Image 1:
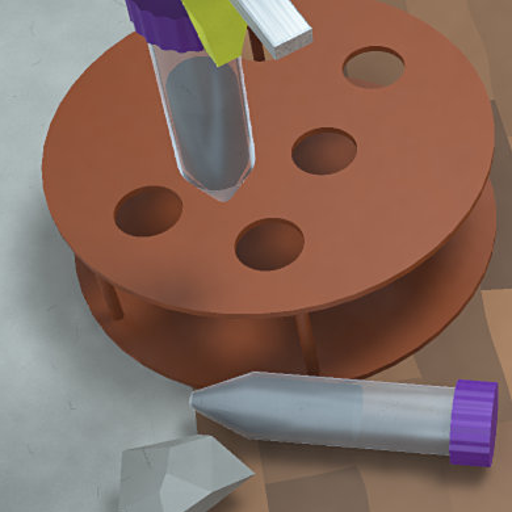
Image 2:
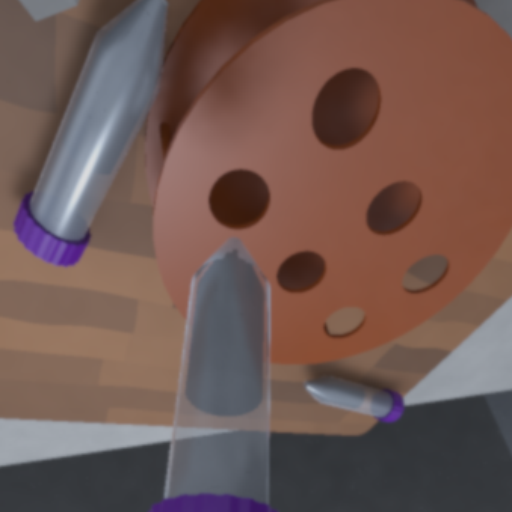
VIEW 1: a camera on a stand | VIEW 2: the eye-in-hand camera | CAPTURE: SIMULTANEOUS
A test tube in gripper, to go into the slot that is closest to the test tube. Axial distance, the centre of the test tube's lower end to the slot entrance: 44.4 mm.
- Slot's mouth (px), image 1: (269, 243)
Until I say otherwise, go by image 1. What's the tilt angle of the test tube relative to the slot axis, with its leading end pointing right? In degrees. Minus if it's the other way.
-2
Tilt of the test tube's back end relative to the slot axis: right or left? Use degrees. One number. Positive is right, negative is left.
+2
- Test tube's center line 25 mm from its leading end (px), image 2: (230, 298)
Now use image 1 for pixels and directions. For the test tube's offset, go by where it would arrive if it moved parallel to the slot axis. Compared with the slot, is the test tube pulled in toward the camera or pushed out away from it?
Pulled in
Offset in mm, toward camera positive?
12 mm
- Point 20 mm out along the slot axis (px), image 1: (261, 208)
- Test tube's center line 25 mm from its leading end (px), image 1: (215, 153)
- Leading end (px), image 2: (234, 245)
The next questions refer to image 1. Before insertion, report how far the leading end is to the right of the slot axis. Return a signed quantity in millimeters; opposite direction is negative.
-12
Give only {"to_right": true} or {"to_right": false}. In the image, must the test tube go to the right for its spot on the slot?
{"to_right": true}
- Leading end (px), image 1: (223, 193)
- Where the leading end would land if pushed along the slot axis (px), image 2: (216, 165)
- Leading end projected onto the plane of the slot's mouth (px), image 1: (244, 276)
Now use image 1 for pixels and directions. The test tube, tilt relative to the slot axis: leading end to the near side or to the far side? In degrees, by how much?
11° to the far side
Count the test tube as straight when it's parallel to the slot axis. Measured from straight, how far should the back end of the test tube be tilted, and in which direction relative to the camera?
11°, away from the camera
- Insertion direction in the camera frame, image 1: [-0.01, 0.62, 0.79]
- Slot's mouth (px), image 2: (239, 201)
